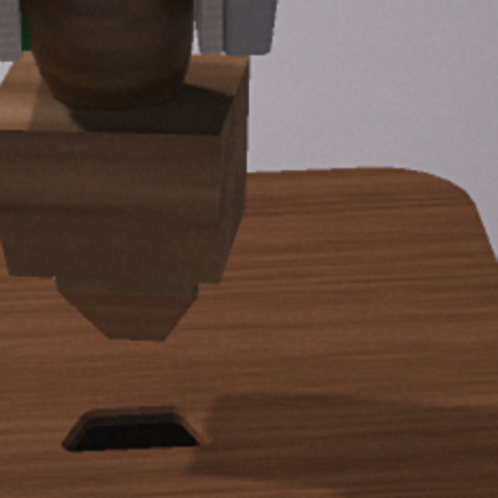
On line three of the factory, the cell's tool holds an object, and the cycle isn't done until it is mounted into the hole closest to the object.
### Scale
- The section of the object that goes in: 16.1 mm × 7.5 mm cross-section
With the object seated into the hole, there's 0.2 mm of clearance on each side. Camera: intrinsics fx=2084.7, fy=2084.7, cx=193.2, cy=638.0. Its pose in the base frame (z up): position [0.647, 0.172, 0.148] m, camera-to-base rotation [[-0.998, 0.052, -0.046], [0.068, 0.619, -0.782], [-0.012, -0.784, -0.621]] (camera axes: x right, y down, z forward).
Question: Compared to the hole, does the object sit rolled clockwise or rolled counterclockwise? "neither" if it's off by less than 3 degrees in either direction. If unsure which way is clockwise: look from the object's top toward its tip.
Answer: Clockwise
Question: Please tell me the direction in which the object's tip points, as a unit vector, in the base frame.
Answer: [-0.05, -0.03, -1.00]
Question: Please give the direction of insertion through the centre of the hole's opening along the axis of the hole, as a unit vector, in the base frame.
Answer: [0.00, 0.00, -1.00]
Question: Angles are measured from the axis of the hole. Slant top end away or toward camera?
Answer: away
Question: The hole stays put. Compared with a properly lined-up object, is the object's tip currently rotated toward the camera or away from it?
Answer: The tip is rotated 1.6° away from the camera.
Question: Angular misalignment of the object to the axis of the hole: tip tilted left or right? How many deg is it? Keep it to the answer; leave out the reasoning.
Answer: Right, 3.0 degrees
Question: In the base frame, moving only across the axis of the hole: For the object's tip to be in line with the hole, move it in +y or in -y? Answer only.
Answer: -y
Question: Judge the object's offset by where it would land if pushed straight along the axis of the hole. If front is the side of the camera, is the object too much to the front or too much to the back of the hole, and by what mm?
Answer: Too much to the front, 2.3 mm.
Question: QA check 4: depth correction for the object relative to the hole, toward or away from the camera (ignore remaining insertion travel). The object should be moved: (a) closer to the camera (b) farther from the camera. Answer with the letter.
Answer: b
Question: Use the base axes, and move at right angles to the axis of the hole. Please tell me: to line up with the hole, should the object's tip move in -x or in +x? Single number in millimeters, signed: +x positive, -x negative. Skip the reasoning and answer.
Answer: 0.6
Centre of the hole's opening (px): (135,427)
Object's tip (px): (138,332)
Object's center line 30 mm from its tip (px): (115,85)
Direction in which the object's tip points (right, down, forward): [0.06, 0.76, 0.64]
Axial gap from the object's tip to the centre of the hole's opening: 14.2 mm
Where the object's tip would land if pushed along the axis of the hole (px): (141,438)
